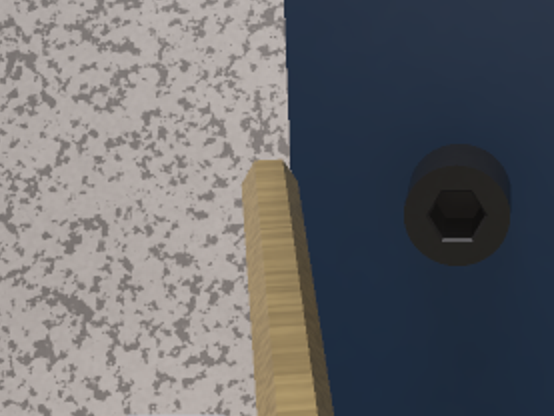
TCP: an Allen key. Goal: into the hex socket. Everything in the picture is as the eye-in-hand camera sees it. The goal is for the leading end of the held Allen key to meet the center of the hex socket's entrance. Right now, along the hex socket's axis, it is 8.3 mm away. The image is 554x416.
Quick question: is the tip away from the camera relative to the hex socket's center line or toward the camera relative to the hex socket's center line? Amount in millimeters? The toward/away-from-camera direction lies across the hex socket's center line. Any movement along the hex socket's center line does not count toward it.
toward, 1 mm

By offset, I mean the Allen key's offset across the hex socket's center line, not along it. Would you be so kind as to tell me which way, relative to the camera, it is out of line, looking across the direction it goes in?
Toward the camera

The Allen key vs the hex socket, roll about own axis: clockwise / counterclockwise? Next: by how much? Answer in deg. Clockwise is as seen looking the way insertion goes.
0 deg

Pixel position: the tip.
[269, 181]

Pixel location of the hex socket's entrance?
[456, 216]

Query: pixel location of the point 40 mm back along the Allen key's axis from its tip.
[290, 371]

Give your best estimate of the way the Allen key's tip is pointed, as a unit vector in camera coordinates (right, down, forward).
[-0.17, -0.30, 0.94]

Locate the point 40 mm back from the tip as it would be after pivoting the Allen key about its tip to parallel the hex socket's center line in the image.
[188, 364]

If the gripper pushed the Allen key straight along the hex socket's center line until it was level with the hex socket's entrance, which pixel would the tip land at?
[281, 153]
